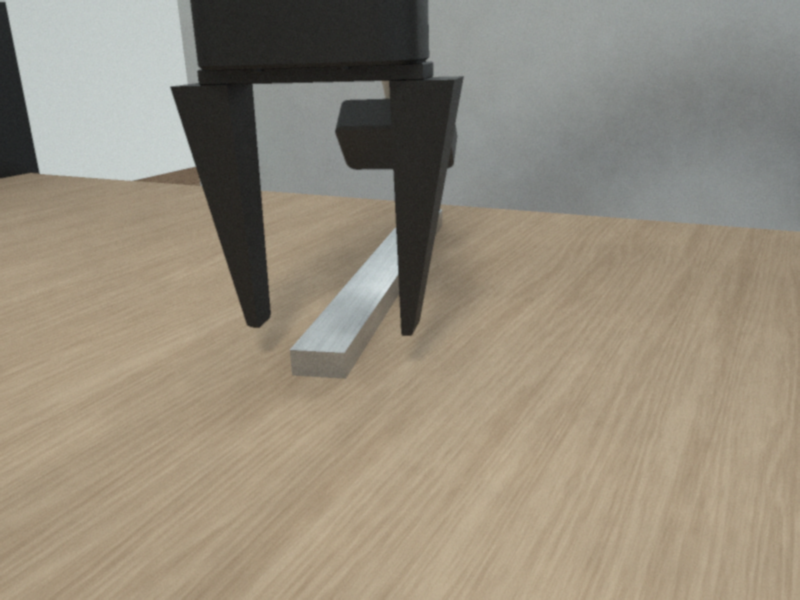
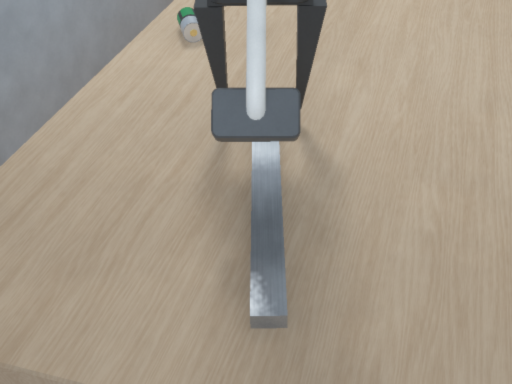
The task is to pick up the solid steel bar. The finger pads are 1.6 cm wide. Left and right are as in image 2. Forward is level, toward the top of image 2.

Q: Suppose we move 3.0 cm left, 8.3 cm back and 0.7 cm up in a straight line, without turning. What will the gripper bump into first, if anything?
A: Nothing
